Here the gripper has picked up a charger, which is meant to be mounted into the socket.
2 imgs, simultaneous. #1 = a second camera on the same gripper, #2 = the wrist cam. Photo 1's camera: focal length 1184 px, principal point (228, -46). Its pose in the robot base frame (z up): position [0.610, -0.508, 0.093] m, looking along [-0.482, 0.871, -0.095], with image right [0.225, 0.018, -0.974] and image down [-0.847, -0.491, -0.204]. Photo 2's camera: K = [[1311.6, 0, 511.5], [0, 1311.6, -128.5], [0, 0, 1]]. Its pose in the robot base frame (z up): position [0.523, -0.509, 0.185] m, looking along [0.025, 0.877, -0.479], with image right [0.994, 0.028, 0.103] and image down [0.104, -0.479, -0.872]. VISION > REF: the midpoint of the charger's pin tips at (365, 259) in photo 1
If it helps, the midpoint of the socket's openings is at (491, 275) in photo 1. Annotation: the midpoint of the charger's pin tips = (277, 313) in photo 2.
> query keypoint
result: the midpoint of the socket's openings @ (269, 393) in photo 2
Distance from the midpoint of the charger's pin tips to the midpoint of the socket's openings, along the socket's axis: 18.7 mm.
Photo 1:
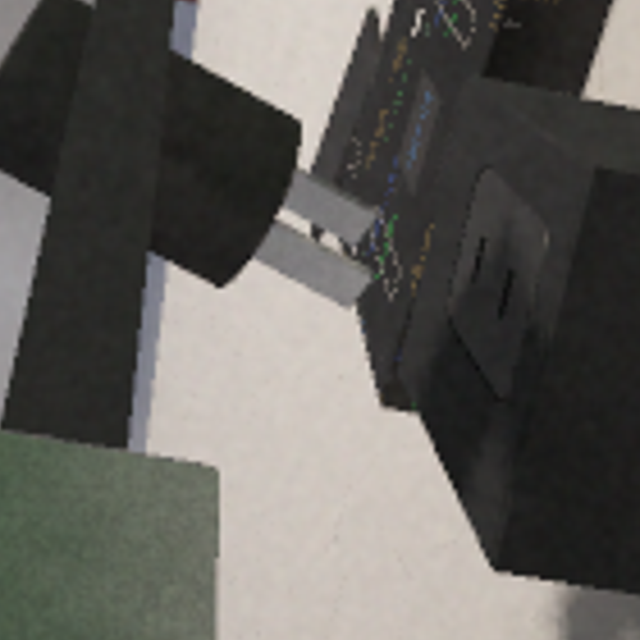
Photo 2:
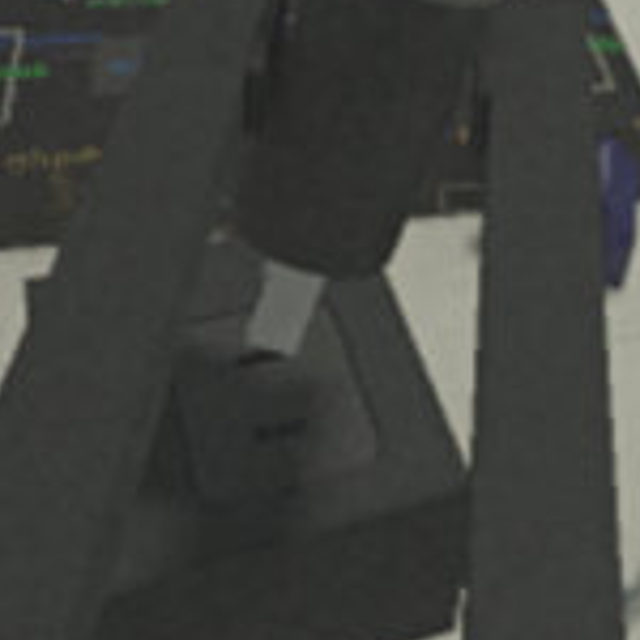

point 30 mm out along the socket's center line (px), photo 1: (281, 236)
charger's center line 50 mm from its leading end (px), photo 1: (37, 81)
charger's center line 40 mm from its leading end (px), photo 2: (377, 51)
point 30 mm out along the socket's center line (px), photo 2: (272, 230)
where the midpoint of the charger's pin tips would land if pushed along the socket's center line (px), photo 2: (274, 411)
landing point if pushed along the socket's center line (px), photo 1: (498, 284)

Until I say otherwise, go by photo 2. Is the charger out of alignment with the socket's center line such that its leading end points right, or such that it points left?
left

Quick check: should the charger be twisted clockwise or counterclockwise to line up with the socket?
counterclockwise

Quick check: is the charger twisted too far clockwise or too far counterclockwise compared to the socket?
clockwise

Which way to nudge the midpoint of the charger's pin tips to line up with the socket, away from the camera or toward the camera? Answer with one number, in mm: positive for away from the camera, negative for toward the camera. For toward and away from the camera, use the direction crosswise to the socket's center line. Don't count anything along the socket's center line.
3.1

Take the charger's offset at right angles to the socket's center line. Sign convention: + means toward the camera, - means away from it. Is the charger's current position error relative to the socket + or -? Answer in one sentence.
The error is +.

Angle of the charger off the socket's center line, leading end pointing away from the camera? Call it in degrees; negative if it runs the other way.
-7

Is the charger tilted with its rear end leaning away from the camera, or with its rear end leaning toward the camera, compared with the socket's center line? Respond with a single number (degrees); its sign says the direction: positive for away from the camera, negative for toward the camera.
7

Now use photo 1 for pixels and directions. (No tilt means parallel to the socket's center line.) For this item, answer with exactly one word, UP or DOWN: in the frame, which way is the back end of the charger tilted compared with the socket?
UP

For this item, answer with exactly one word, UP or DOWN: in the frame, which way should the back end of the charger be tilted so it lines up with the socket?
DOWN
